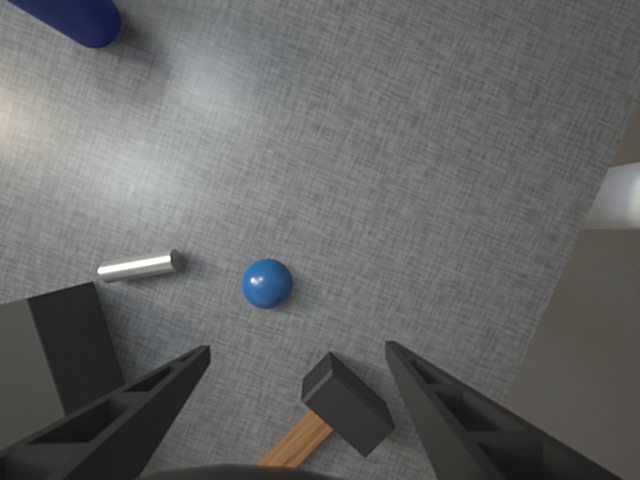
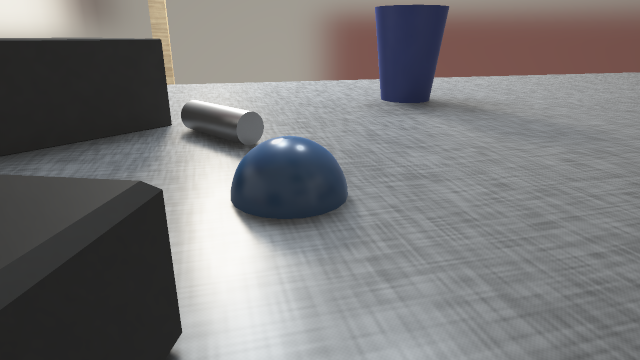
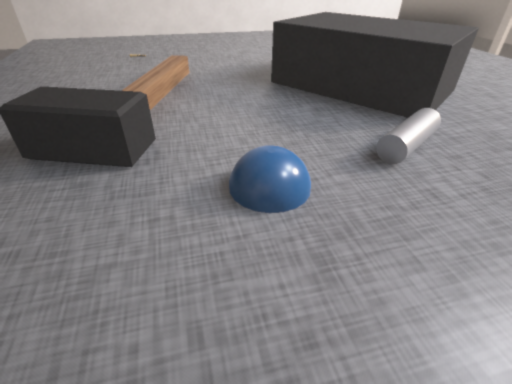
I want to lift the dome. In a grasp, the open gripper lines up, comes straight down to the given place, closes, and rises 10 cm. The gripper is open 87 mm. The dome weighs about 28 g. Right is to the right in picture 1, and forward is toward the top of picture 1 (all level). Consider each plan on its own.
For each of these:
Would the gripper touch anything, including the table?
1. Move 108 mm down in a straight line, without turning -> No.
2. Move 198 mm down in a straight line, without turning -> Yes.
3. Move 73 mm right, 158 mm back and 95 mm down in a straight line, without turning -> No.
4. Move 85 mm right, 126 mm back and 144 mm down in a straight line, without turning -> Yes.
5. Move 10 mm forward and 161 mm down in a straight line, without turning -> Yes.
